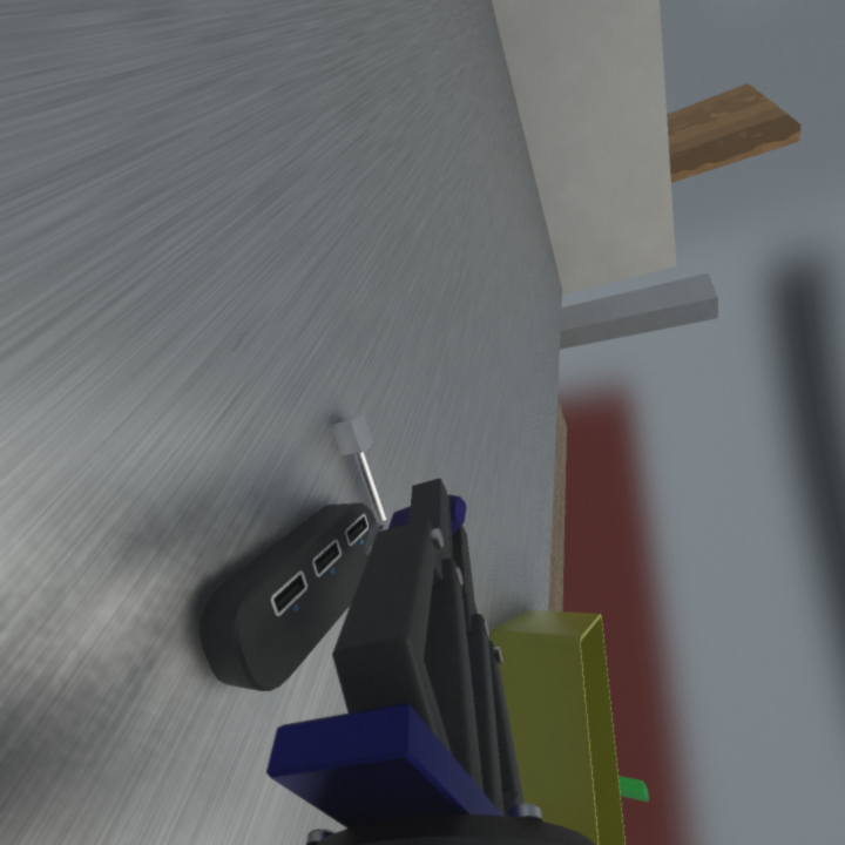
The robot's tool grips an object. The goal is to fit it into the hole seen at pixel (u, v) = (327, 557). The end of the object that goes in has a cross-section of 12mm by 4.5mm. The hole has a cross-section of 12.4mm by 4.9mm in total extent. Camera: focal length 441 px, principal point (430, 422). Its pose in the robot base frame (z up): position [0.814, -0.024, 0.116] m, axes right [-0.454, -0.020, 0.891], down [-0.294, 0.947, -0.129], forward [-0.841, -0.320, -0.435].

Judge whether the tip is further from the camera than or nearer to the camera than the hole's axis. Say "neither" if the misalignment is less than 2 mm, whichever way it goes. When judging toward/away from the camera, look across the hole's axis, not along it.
further
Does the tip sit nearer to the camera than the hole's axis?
no
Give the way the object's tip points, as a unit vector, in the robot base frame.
[-0.15, 0.23, -0.96]
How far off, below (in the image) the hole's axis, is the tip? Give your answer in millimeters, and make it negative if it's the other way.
-6
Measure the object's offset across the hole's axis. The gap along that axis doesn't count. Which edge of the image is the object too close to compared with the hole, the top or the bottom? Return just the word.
top
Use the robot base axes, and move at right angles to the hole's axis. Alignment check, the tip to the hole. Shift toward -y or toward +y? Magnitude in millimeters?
+y, 6 mm
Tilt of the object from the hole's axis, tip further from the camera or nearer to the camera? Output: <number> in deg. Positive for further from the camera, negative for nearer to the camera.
8
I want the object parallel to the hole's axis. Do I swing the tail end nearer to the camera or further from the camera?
further
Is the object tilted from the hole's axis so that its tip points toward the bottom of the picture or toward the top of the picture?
down
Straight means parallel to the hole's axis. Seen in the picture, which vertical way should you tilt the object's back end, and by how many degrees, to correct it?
Down, 13°
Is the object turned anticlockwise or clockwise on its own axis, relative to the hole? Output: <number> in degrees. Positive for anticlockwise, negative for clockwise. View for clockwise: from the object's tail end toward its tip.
22
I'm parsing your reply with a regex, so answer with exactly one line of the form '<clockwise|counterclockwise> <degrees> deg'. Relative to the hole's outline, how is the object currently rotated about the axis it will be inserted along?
counterclockwise 22 deg
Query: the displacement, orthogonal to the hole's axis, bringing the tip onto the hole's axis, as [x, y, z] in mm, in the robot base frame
[15.6, 6.4, 0.0]
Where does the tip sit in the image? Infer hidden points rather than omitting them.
(371, 540)
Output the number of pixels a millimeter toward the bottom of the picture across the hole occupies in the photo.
3.1
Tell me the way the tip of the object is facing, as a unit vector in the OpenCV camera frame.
[-0.79, 0.38, 0.47]
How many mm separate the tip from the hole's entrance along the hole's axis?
7 mm
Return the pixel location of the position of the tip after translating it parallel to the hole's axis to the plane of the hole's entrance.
(356, 541)
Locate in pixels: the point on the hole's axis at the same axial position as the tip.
(343, 557)
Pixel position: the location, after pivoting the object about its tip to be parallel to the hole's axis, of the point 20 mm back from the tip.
(419, 540)
